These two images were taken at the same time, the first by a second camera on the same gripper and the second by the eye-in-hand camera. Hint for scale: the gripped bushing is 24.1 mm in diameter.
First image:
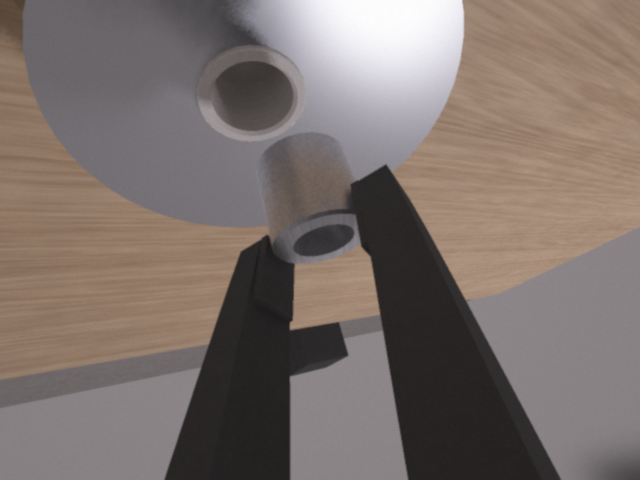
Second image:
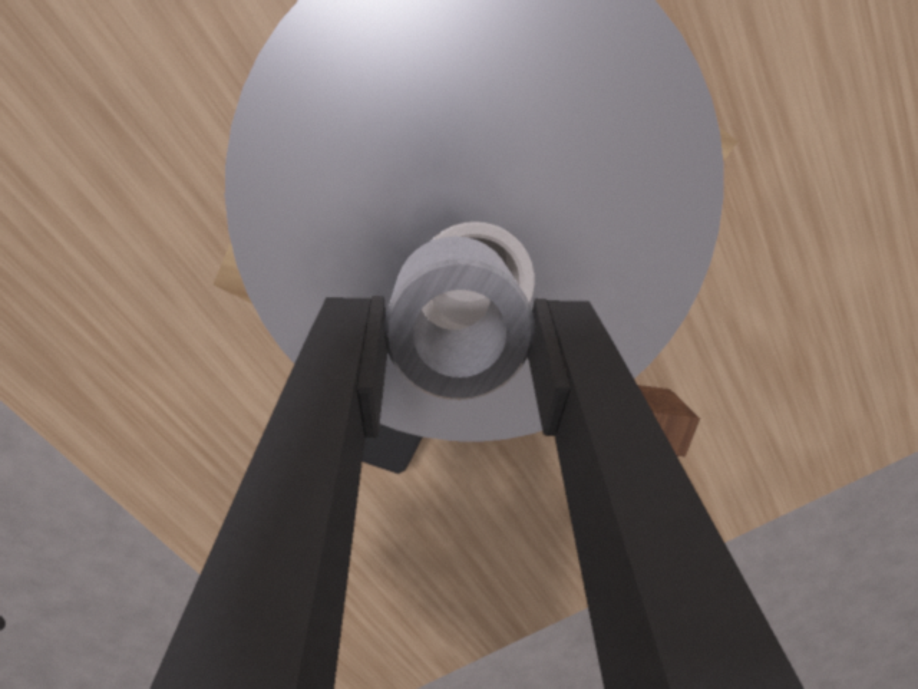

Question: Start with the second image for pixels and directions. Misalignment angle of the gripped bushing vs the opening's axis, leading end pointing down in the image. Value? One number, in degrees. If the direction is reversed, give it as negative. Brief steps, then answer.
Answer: Leading end at [454, 295]
20 mm back along its center line: [459, 329]
If it were straight, that would be at [459, 329]
The difference has a component of 0.0 px up in the image
At about 5.73 px/mm, that's 0.0 / 5.73 = 0.0 mm
Its rear end leans asin(0.0 / 20) = 0° that way
Final answer: 0

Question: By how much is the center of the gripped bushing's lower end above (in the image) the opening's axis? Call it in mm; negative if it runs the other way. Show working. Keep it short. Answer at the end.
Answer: Leading end at [454, 295], opening at [474, 284]
Gap along the axis ≈ 27.6 mm
Pushed straight in, it lands at [450, 266]
Its miss has a component of 18.0 px up in the image
Scale that way ≈ 3.74 px/mm
Offset = 18.0 / 3.74 = 4.8 mm
Final answer: 4.8

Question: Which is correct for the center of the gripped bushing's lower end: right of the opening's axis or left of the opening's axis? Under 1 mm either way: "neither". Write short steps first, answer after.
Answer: Leading end at [454, 295], opening at [474, 284]
Gap along the axis ≈ 27.6 mm
Pushed straight in, it lands at [450, 266]
Its miss has a component of 24.0 px left
Scale that way ≈ 3.8 px/mm
Offset = 24.0 / 3.8 = 6.3 mm
Final answer: Left
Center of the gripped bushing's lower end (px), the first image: [301, 167]
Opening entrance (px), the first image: [254, 102]
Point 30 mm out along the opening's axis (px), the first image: [273, 179]
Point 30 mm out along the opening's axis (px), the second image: [486, 321]
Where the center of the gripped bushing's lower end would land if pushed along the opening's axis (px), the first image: [280, 98]
